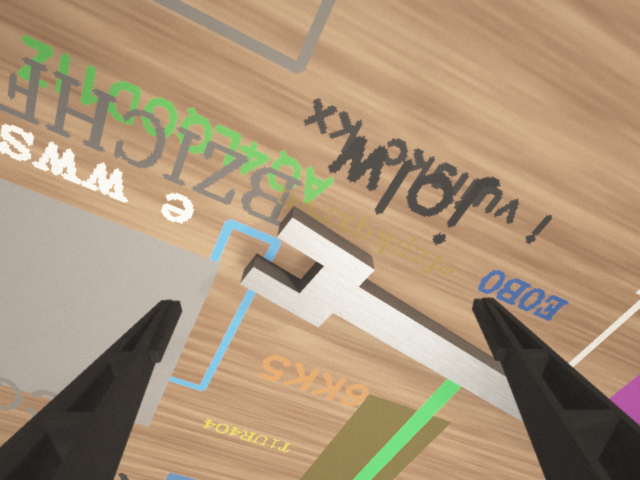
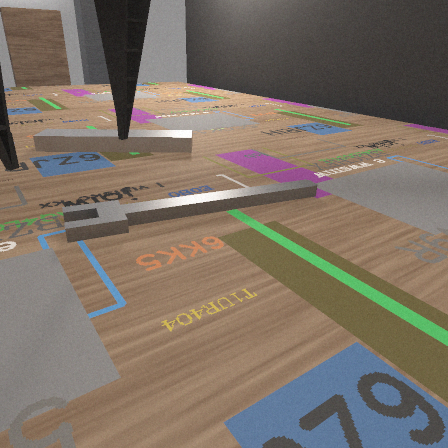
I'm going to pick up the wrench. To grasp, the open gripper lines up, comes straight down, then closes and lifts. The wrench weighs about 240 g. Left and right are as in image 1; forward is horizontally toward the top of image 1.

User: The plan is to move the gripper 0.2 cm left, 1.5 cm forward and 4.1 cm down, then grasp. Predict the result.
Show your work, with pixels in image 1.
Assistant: Open fingertips: (202, 195) and (438, 192)
Their height above the table: 0.5 cm
Way in: clear.
Between the pads: nothing. They close 0.5 cm to the side of it.
Answer: The fingers miss it, and close on air.
